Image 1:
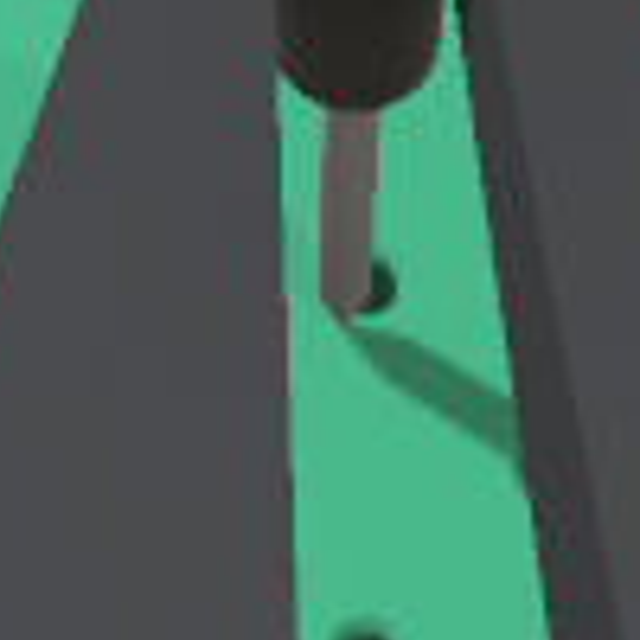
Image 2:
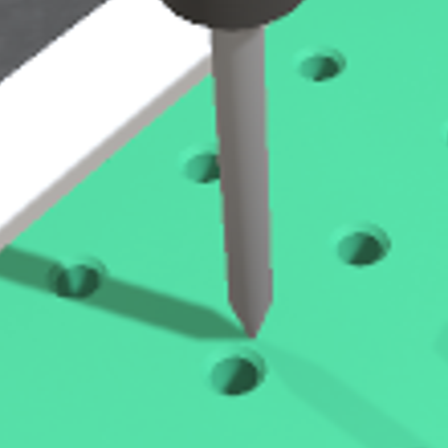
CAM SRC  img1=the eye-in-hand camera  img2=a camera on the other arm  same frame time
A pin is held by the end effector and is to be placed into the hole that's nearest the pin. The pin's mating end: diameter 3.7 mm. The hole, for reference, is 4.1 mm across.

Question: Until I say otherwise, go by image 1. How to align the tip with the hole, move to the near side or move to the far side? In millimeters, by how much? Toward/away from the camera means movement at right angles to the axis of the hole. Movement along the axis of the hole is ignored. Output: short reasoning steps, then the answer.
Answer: Image 1: tip at (342, 324), hole at (370, 282)
Image 2: tip at (252, 337), hole at (233, 370)
Let g be the gap along the axis, d the offset away from image 1's camera, and s the offset to the right in image 1
s ≈ -1.8 mm
In image 1 it looks -3.0 mm out along the axis: 0.38 g + 0.93 d + 0.01 s = -3.0
In image 2 it looks 2.6 mm out along the axis: 0.62 g - 0.78 d + 0.02 s = 2.6
Solving: g = 0.1 mm, d = -3.3 mm
=> 3.3 mm to the far side
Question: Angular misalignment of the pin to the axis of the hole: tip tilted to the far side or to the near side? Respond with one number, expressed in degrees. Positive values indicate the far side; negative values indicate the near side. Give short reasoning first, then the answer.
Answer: Tip at (342, 324)
30 mm back along its center line: (351, 117)
If it were straight, that would be at (354, 142)
The difference has a component of 25.3 px to the far side
At about 14.75 px/mm, that's 25.3 / 14.75 = 1.7 mm
Its back end leans asin(1.7 / 30) = 3° that way, so its tip points to the near side
=> -3
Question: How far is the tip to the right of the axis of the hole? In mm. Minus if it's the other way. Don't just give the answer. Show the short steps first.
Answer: Tip at (342, 324), hole at (370, 282)
Gap along the axis ≈ 0.2 mm
Pushed straight in, it lands at (342, 324)
Its miss has a component of 24.3 px left
Scale that way ≈ 13.7 px/mm
Offset = 24.3 / 13.7 = 1.8 mm
=> -1.8
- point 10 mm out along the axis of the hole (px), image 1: (375, 226)
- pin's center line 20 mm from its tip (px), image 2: (244, 181)
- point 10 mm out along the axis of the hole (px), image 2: (226, 292)
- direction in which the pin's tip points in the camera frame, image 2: [0.03, 0.58, 0.81]
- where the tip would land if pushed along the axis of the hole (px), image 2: (252, 339)
